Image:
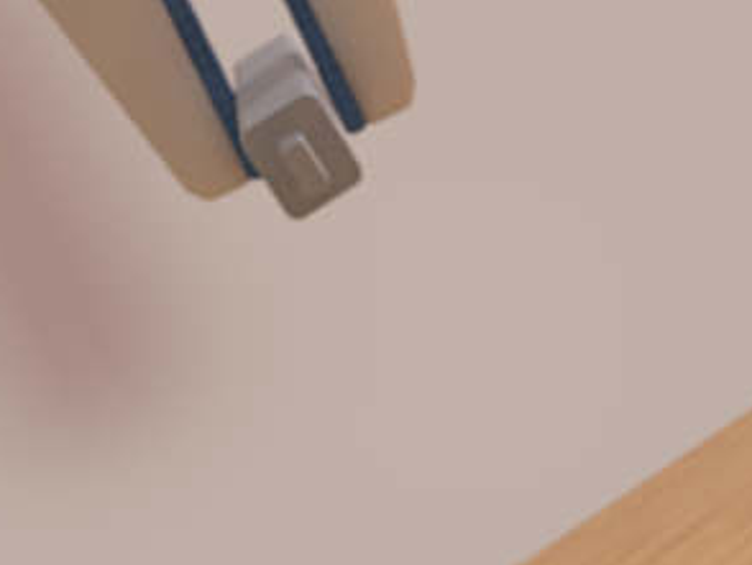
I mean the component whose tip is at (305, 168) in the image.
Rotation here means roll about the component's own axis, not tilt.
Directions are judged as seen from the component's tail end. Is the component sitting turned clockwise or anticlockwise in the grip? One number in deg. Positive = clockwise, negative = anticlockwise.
7
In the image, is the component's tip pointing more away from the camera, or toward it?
toward
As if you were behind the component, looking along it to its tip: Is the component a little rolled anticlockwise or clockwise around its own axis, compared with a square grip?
clockwise
